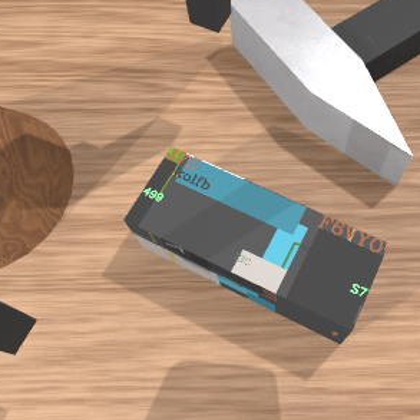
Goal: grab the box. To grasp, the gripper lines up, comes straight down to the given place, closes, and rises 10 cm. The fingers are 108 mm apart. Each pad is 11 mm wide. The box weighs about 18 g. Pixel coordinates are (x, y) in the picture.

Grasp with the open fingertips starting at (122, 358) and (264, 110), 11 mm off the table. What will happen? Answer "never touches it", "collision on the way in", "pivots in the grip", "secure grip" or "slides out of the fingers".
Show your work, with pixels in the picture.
Way in: clear.
The fingers overlap it by 17 mm from their tips.
Width at the pads: 31 mm
Once gripped, the pads press on it head-on.
Weight: about 18 g
Center of mass: (255, 245), 23 mm horizontally from the middle of where it's gripped
The pads can hold that.
Answer: secure grip
